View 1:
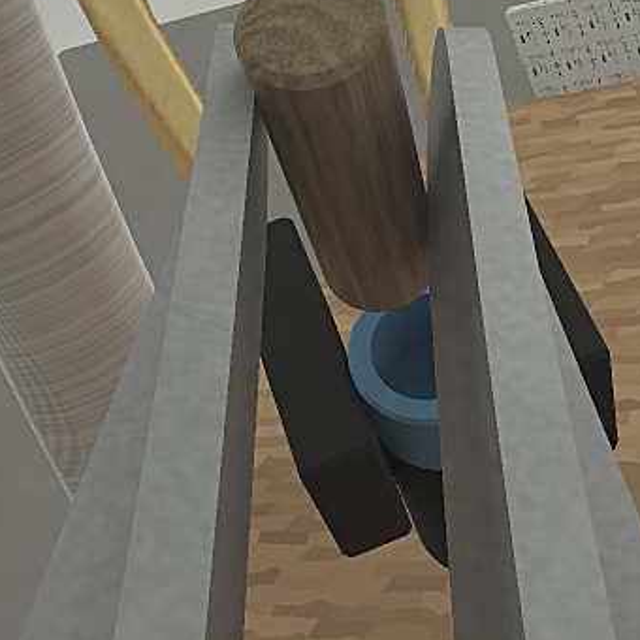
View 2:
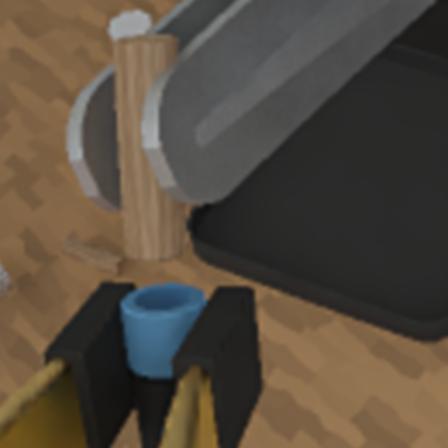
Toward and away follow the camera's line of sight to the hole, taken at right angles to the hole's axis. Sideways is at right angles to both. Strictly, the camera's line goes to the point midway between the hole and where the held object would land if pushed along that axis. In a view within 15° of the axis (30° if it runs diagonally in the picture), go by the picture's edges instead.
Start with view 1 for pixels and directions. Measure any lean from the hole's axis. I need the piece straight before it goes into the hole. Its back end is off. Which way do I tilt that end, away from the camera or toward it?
Away from the camera.
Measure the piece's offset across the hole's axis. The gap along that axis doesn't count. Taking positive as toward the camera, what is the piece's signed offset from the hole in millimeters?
-4.1 mm
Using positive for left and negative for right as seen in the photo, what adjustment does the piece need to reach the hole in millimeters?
-1.6 mm
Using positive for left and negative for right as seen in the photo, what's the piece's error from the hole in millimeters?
+1.6 mm
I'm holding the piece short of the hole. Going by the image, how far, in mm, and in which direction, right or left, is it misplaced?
1.6 mm, left
